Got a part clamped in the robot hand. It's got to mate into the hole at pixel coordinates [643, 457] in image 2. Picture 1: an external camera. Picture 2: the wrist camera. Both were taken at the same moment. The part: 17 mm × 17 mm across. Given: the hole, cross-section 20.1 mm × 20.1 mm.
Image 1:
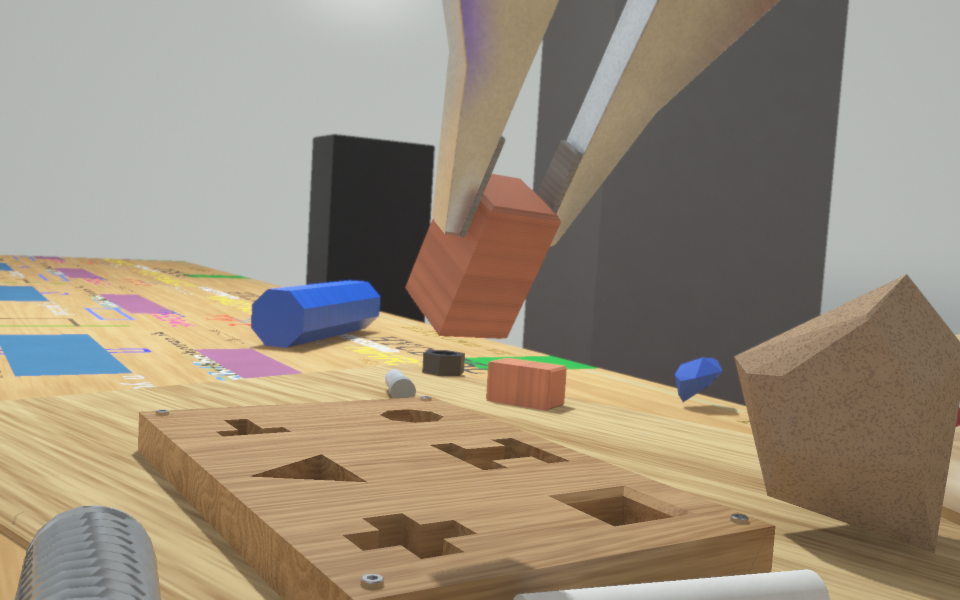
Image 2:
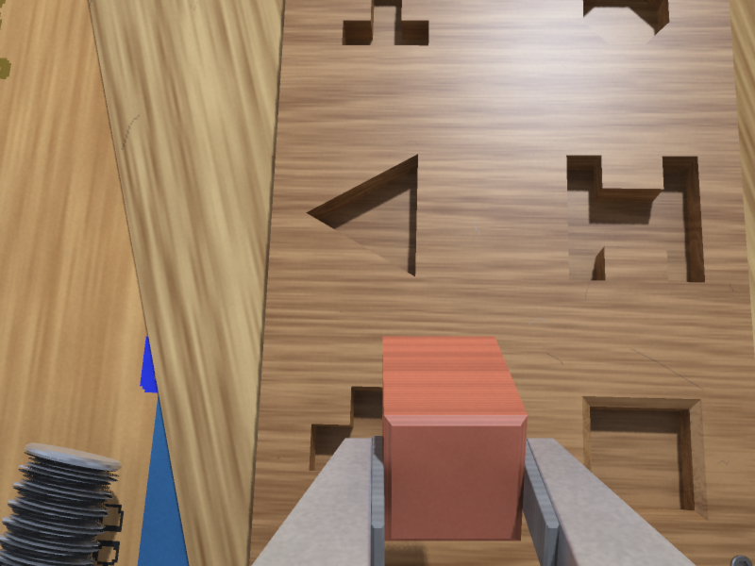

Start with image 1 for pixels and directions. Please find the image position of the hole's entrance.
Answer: (619, 504)

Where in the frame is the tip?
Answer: (454, 316)

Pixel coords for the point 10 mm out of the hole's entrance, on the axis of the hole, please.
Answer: (623, 462)

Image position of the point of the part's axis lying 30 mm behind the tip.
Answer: (508, 191)

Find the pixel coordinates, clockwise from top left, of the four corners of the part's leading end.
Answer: (409, 294), (468, 298), (499, 338), (438, 336)

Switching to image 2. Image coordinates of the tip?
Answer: (437, 385)

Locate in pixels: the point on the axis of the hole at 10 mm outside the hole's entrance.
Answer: (657, 456)

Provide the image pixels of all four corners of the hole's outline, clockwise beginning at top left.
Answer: (591, 405), (692, 408), (697, 511), (594, 507)

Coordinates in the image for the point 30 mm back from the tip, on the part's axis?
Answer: (454, 483)

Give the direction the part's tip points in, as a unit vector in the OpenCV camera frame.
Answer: [0.00, -0.27, 0.96]

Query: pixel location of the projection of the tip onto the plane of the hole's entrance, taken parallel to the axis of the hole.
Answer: (433, 406)

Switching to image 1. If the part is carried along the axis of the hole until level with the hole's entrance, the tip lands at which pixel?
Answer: (442, 514)

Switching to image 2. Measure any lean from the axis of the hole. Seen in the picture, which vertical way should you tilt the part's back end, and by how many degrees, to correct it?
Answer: Up, 28.6°

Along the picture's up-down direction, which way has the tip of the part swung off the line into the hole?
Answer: Upward

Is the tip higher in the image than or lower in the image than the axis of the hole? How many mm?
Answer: Higher, 10 mm

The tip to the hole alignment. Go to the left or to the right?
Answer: Right

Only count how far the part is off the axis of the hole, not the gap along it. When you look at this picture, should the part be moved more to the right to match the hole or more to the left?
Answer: right

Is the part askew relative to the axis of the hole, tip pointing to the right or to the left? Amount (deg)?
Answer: Left, 2.7 degrees
